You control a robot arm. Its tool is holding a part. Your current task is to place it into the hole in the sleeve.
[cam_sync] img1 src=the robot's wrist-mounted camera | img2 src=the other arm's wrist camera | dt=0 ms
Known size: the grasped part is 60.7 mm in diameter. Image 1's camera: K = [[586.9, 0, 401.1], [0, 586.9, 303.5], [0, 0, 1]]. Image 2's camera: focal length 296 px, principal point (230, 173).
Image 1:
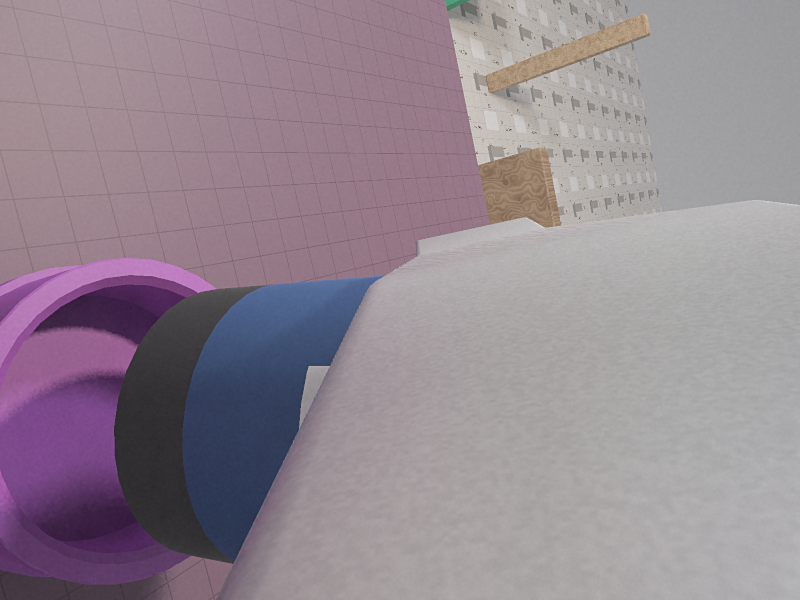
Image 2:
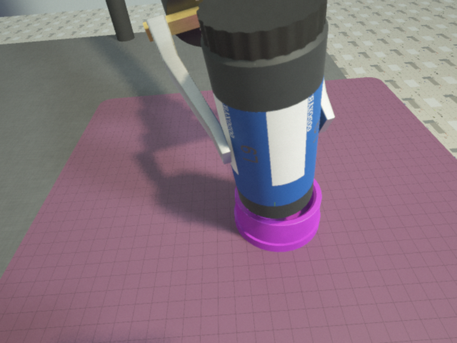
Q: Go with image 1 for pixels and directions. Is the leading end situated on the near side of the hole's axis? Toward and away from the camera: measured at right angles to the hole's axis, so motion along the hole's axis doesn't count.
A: no

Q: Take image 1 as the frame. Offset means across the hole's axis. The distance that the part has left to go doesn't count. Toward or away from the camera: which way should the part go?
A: Toward the camera

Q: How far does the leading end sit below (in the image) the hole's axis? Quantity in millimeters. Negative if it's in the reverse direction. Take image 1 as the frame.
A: 1

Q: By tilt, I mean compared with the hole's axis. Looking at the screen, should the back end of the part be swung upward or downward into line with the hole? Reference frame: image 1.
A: upward

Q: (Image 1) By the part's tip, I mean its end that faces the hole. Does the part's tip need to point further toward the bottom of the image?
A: Yes

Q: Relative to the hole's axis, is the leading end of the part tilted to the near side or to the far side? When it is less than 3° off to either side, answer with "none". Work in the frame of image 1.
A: near side

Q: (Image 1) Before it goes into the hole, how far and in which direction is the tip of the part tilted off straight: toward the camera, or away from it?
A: 10.3° toward the camera
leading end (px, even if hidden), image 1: (221, 416)
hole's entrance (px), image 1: (148, 413)
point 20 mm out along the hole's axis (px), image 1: (198, 412)
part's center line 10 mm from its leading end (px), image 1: (254, 418)
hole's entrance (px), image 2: (277, 191)
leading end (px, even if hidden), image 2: (274, 187)
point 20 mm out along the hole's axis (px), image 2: (278, 174)
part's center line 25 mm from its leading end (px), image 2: (273, 168)
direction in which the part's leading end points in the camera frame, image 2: [0.16, 0.61, 0.78]
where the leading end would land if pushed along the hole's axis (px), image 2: (274, 199)
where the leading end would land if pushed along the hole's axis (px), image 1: (186, 416)
